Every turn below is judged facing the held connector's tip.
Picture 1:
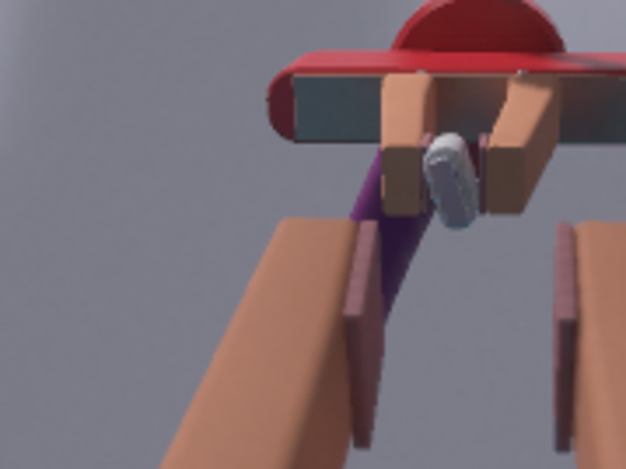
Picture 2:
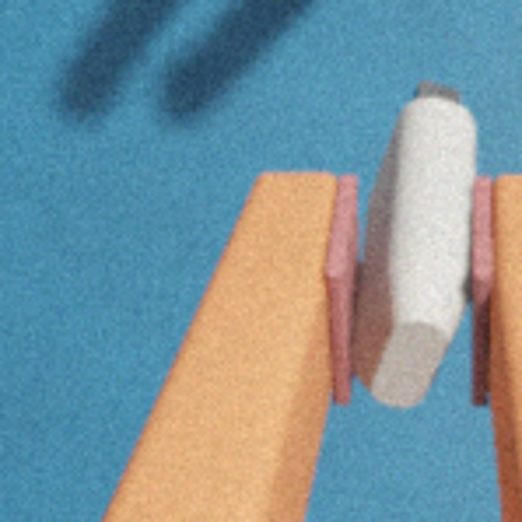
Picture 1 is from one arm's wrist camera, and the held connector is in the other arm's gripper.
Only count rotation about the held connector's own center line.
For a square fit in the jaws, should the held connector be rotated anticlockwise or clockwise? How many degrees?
clockwise, 18 degrees
